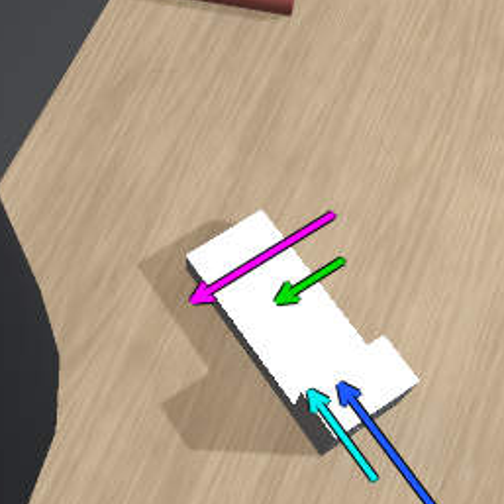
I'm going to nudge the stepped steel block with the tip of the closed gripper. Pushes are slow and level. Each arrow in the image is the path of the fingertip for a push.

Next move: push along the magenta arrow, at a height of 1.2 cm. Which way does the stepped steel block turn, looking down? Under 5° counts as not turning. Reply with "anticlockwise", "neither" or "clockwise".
anticlockwise
